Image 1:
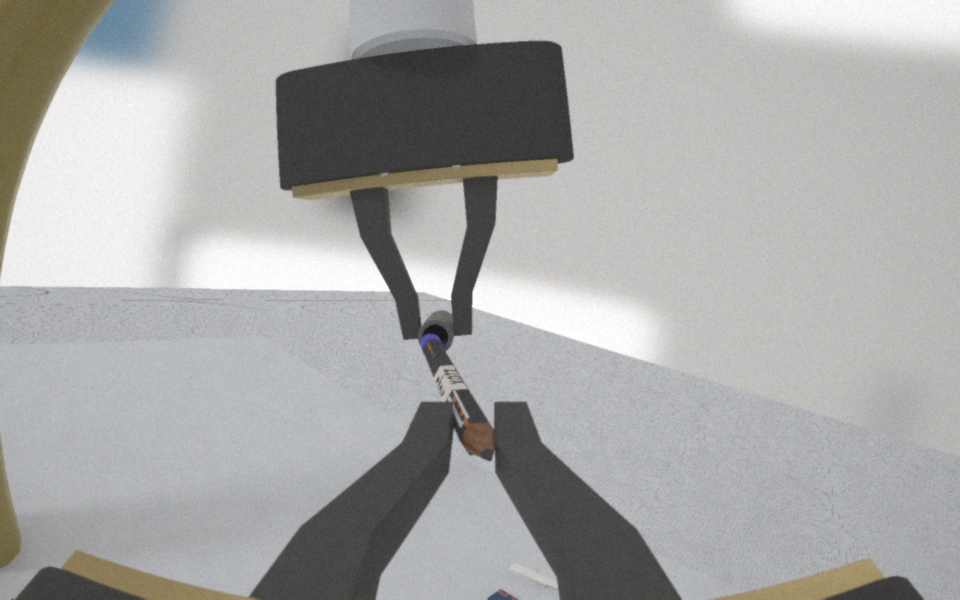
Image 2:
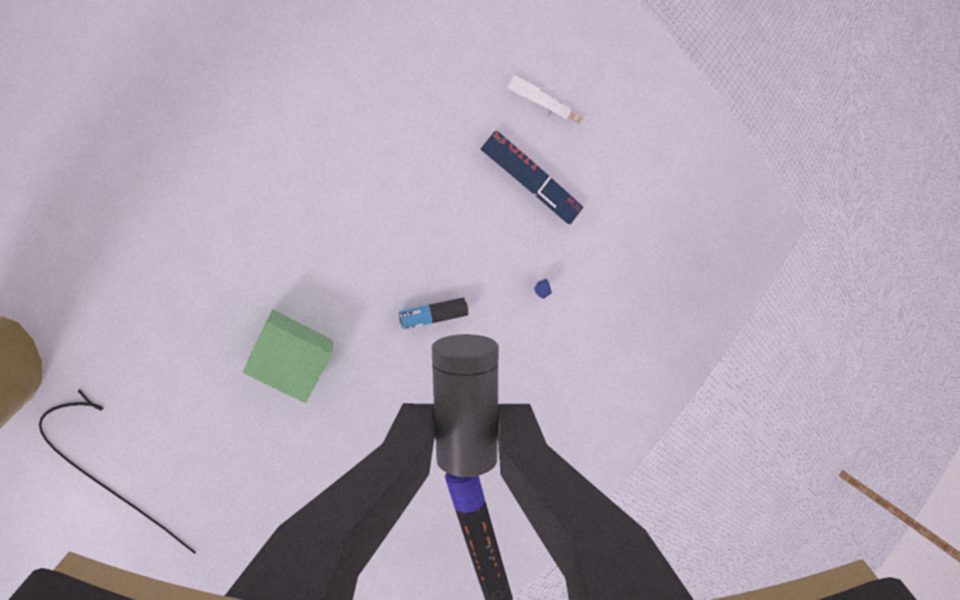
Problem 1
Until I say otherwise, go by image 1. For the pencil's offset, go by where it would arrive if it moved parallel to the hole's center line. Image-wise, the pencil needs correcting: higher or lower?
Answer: Higher

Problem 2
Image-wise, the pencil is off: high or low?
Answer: Low

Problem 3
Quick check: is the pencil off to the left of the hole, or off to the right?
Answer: It's off to the left.

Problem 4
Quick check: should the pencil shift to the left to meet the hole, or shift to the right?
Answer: It should shift to the right.

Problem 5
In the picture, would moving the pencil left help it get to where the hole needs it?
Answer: No

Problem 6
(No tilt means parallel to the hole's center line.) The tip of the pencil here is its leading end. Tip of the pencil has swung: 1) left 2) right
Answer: 1

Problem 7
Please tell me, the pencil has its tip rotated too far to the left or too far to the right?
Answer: Too far to the left.
